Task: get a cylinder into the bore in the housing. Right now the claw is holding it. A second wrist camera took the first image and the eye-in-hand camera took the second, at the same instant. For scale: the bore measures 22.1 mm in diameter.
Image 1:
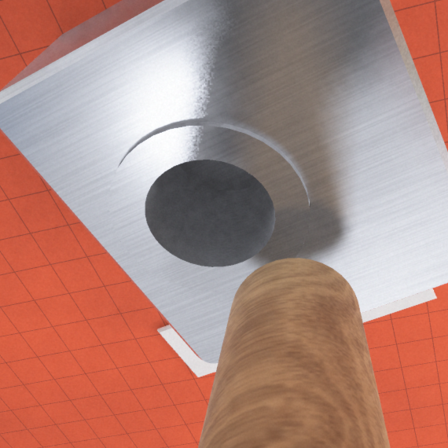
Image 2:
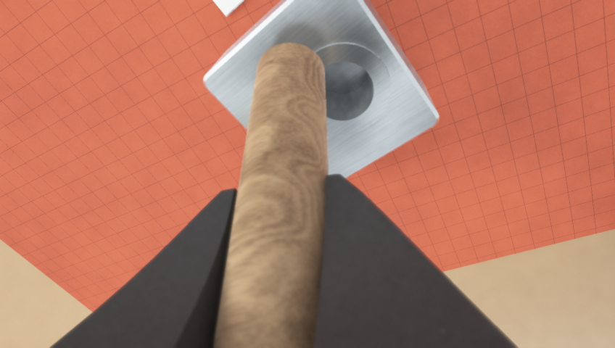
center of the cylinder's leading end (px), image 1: (295, 317)
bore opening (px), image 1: (210, 216)
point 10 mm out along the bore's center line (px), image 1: (202, 253)
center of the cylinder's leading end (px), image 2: (290, 73)
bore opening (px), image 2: (342, 92)
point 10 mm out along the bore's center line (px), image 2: (342, 104)
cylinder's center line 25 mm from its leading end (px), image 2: (287, 127)
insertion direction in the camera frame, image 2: [0.08, -0.58, 0.81]
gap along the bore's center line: 1.04 cm
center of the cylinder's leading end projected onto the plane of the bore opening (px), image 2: (294, 63)
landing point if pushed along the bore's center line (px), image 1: (295, 277)
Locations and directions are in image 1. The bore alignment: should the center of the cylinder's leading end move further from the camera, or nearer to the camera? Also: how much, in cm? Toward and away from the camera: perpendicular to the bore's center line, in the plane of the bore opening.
1.18 cm nearer
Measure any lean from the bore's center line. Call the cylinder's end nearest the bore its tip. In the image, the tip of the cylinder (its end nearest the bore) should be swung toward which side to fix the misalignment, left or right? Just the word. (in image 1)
left
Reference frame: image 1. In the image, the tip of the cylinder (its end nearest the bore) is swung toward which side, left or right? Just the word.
right
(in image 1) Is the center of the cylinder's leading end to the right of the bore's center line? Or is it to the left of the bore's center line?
right
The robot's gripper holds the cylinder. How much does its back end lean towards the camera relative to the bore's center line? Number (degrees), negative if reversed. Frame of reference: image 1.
16
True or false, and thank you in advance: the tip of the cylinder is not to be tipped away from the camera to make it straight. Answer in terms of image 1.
True
